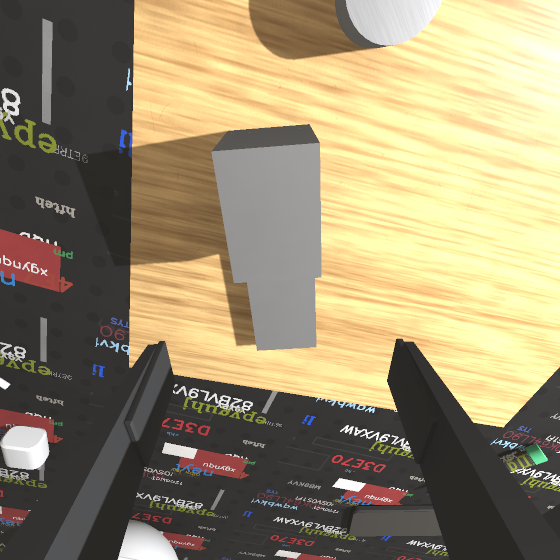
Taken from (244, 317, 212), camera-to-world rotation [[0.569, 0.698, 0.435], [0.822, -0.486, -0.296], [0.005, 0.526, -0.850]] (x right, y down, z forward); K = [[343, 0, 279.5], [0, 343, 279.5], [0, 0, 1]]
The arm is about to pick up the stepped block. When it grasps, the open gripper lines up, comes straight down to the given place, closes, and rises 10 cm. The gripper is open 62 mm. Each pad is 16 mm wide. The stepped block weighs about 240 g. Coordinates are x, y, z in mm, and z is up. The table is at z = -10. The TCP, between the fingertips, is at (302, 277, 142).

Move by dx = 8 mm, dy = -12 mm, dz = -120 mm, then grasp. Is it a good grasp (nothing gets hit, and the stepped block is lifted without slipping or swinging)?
Yes.

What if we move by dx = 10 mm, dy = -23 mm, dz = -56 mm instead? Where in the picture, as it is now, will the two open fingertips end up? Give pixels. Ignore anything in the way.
(182, 305) and (319, 303)

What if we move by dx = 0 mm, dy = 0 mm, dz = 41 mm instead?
(110, 529) and (454, 525)

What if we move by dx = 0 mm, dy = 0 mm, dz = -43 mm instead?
(200, 281) and (359, 280)

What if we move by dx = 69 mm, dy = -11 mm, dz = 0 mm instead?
(279, 482) and (443, 480)
